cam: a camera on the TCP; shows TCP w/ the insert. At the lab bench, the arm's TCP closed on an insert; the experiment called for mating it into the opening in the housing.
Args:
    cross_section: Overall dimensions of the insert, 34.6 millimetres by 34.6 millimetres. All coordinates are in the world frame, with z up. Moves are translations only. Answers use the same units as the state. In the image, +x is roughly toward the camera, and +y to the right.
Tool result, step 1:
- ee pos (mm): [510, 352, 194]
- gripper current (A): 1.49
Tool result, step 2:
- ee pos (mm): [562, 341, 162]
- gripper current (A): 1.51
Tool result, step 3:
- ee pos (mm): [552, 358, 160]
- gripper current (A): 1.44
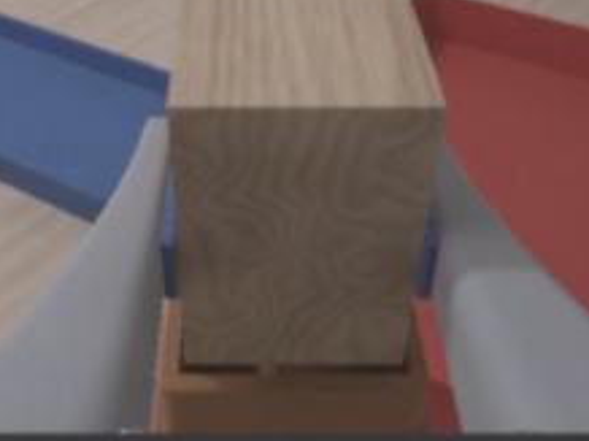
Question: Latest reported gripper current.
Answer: 1.44 A
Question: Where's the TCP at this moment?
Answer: [552, 358, 160]
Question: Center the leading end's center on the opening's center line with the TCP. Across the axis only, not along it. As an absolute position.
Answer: [552, 358, 160]
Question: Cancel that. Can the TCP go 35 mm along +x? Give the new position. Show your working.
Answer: Now at [552, 358, 160]
Move by [35, 0, 0]
x: 552 + 35 = 587
y: 358 + 0 = 358
z: 160 + 0 = 160
Answer: [587, 358, 160]
